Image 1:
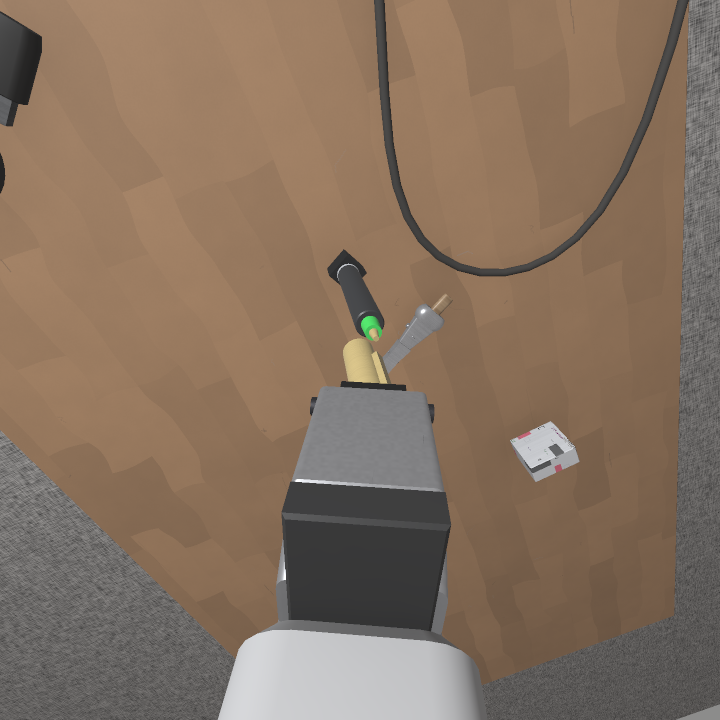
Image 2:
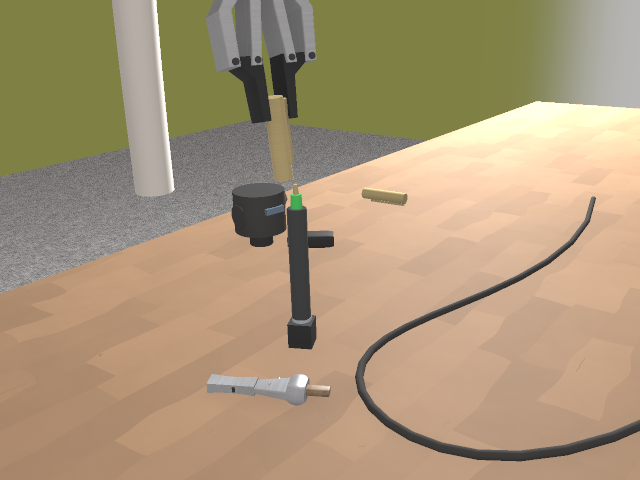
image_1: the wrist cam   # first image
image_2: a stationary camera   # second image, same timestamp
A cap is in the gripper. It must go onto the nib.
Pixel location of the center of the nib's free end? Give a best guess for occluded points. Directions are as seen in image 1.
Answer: [376, 338]
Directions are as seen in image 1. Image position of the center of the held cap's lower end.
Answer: [358, 351]
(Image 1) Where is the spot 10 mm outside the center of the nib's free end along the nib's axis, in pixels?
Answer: [380, 348]
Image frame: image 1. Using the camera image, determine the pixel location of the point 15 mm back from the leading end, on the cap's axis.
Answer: [363, 370]
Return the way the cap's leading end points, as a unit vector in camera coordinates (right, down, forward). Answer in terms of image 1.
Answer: [-0.14, -0.53, 0.84]
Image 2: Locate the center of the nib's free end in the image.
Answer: [295, 184]
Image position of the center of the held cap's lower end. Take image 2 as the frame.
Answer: [283, 179]
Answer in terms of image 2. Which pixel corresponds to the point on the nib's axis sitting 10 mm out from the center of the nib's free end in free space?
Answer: [294, 170]
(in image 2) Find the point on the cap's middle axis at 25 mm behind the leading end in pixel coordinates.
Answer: [279, 143]
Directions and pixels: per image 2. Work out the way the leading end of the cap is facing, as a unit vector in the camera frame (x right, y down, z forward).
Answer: [0.11, 0.92, 0.38]
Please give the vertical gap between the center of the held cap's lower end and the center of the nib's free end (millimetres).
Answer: 2.8
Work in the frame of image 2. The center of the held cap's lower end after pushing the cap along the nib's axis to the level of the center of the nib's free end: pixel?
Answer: [284, 183]
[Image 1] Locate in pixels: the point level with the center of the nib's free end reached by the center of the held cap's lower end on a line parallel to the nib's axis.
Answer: [357, 348]
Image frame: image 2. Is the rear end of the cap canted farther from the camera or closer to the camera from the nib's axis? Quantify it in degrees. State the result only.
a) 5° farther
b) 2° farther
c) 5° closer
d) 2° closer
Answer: d
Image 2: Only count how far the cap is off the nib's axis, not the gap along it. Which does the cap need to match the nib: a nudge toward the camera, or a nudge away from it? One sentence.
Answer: It needs a nudge toward the camera.
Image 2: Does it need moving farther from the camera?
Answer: No.
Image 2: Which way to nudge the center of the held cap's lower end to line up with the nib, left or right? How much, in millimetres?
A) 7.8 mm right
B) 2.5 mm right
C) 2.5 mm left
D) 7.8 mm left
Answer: A
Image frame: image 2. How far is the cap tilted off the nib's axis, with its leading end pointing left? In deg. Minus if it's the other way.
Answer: -5
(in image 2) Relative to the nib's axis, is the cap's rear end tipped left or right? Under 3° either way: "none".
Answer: Left
